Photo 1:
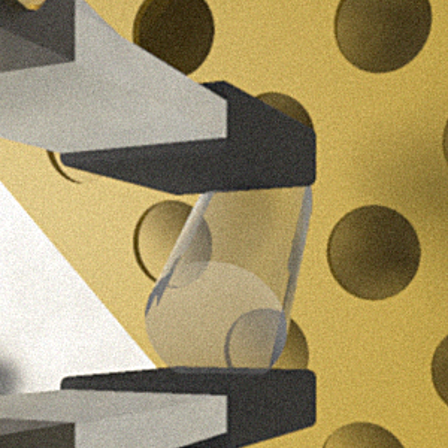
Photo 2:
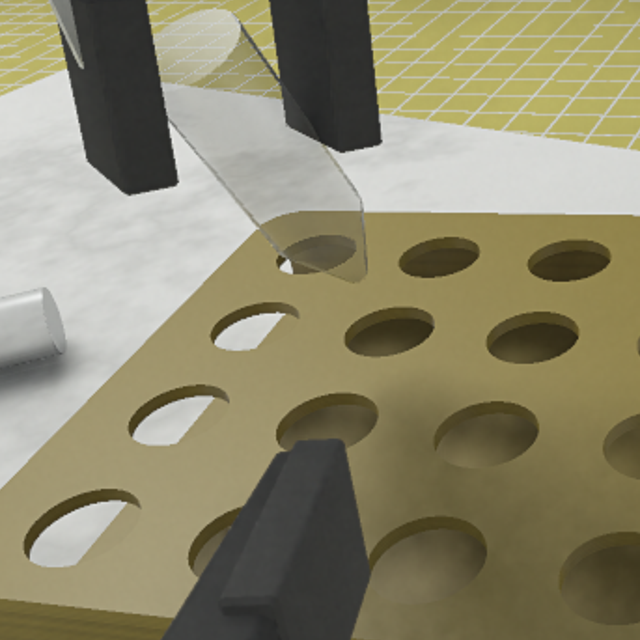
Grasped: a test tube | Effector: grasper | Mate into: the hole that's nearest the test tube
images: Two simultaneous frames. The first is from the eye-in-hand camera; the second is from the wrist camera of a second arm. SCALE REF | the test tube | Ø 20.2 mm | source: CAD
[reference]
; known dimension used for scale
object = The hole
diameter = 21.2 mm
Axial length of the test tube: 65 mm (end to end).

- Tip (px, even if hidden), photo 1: (270, 166)
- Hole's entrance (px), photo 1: (270, 140)
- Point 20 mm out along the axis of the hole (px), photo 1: (238, 135)
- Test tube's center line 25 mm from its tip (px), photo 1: (253, 214)
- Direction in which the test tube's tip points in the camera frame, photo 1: [0.15, -0.49, 0.86]
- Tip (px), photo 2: (357, 273)
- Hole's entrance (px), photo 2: (389, 330)
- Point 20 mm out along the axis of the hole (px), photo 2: (372, 255)
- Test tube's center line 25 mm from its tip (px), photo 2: (300, 199)
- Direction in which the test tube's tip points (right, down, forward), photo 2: [0.28, 0.58, 0.77]
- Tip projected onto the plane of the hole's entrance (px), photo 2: (377, 355)
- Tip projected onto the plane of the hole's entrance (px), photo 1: (301, 168)

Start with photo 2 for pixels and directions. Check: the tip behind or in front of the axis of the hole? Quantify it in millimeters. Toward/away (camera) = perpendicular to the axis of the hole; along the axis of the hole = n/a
9.0 mm in front

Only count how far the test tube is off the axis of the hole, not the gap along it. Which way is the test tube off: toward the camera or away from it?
Toward the camera, 9.0 mm.

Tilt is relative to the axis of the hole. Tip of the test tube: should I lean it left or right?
Left.

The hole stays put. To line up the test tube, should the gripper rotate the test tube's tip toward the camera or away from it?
Rotate the tip 18° toward the camera.

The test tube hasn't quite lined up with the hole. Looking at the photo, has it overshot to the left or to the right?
It has overshot to the left.

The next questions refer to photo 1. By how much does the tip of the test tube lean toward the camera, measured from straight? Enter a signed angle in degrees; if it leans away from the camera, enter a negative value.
-14°

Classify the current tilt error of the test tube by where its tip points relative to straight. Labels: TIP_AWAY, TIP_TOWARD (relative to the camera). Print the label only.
TIP_AWAY
